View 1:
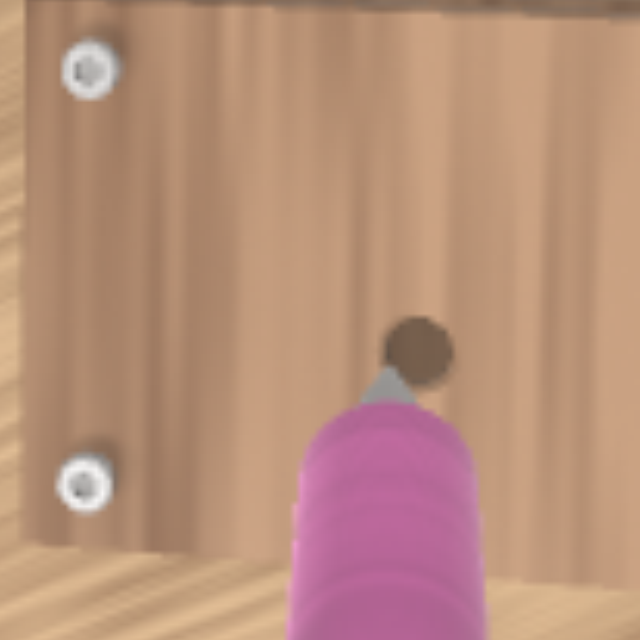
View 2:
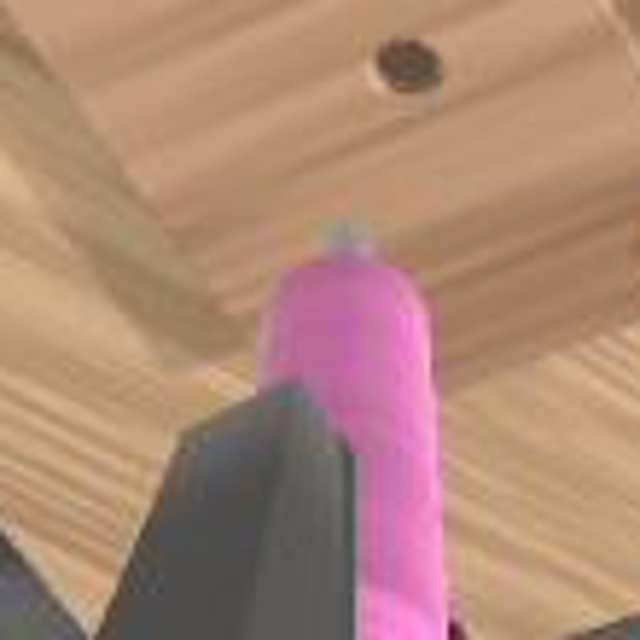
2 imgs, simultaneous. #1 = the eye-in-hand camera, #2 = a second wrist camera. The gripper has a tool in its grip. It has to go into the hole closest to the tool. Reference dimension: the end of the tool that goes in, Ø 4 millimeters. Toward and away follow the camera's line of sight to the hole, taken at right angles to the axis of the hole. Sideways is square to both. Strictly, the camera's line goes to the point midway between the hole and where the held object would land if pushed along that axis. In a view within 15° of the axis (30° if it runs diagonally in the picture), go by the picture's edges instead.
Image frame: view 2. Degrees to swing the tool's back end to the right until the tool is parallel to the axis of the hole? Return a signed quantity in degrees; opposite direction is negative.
-3
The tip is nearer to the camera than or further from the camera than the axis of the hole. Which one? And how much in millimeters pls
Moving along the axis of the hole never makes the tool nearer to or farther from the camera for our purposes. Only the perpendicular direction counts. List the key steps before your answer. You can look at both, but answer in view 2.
View 2: tip at (345, 222), hole at (405, 70)
View 1: tip at (388, 369), hole at (418, 352)
Let g be the gap along the axis, d the offset away from view 2's camera, and s the offset to the right in view 2
s ≈ -3.1 mm
In view 2 it looks 11.1 mm out along the axis: 0.57 g + 0.82 d + 0.01 s = 11.1
In view 1 it looks -1.2 mm across the axis (right is positive): -0.98 d - 0.18 s = -1.2
Solving: g = 16.9 mm, d = 1.8 mm
So: further, 1.8 mm
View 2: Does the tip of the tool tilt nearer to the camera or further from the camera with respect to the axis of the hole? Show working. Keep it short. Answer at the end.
If it were straight, the tool would be seen about 39° from end-on
It's seen about 26° from end-on
Its back end leans 39 - 26 = 13° nearer to the camera, so its tip points further from the camera
So: further
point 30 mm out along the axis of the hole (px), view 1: (351, 486)
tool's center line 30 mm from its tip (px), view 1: (387, 619)
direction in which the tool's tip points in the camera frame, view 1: [0.02, -0.22, 0.98]
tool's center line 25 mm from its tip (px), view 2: (343, 412)
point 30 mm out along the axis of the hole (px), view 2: (378, 334)
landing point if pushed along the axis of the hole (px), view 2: (363, 84)
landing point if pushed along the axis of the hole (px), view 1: (422, 305)
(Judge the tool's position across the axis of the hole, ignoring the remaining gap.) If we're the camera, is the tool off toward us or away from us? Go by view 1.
toward us
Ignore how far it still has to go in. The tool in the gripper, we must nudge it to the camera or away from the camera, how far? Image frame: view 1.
Away from the camera, 3.3 mm.
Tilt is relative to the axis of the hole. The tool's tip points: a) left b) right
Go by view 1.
a
